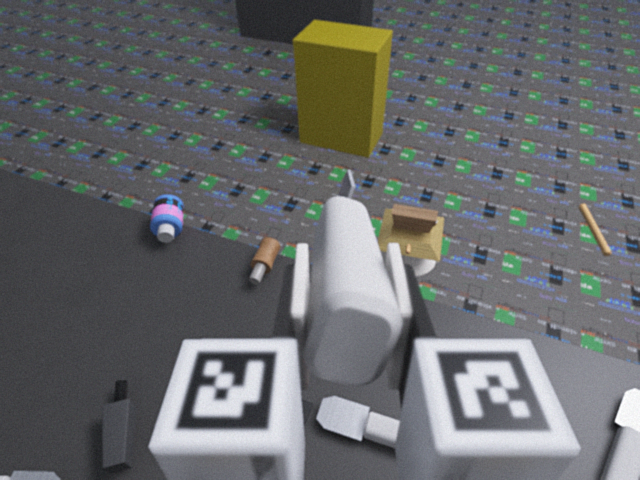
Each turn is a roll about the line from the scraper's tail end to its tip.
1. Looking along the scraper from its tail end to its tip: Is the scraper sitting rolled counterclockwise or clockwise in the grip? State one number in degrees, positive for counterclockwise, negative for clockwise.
-18
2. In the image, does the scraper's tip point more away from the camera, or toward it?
Away
